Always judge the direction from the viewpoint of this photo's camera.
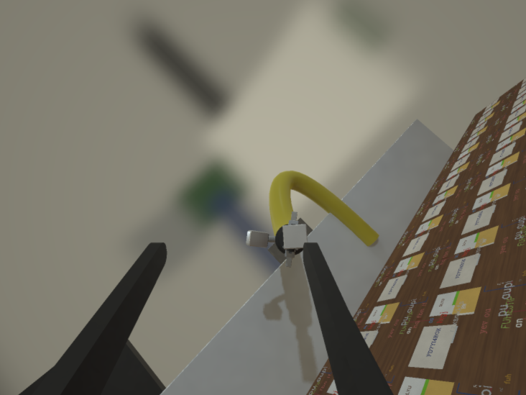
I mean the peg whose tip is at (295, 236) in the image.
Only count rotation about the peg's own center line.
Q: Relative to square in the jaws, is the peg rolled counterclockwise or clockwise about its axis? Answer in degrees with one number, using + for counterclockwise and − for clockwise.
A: +11
